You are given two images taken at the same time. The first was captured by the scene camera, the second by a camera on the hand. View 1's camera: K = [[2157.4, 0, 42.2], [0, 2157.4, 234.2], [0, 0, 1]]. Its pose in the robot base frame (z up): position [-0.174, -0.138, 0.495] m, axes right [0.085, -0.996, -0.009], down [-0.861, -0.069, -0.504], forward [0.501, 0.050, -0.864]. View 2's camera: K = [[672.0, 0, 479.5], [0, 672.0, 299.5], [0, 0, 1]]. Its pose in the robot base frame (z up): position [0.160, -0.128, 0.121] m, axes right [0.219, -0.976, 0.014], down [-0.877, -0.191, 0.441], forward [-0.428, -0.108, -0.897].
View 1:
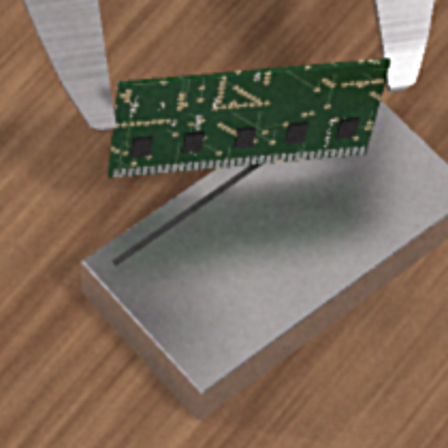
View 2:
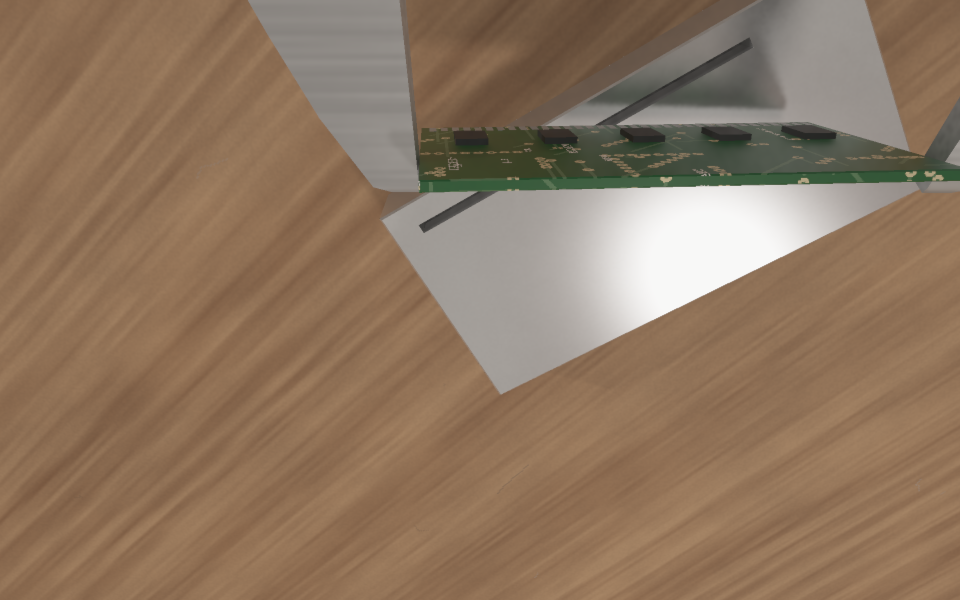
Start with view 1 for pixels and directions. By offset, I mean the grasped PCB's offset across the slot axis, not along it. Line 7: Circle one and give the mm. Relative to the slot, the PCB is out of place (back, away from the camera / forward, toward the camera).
Back, away from the camera, 5.4 mm
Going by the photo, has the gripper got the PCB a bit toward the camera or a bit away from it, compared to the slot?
A bit away from the camera, 5.4 mm.
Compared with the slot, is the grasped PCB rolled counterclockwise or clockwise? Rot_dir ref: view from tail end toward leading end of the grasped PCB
clockwise
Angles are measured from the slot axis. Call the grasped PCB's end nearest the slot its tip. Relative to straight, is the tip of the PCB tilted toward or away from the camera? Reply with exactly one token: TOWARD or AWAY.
TOWARD
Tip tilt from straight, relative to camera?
4° toward the camera.
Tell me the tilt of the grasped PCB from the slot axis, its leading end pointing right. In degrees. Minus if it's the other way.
-2
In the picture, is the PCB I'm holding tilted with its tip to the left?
Yes
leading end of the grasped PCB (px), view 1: (237, 164)
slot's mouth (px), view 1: (215, 193)
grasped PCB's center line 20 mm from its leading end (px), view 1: (245, 120)
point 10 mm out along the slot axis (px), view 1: (217, 173)
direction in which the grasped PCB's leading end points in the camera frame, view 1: [-0.04, 0.55, 0.83]
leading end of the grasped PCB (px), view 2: (617, 129)
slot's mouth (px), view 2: (576, 141)
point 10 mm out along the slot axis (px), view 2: (584, 153)
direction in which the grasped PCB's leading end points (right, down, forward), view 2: [-0.07, -0.39, 0.92]
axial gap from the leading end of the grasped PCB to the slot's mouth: 7.4 mm
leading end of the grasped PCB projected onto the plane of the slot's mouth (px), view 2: (609, 121)
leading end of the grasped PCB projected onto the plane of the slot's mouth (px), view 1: (235, 178)
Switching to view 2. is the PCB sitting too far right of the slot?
yes
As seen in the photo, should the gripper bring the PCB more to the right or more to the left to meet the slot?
It should bring it more to the left.
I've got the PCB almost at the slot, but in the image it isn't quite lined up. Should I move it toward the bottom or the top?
bottom
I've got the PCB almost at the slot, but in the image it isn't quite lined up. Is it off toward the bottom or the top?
top
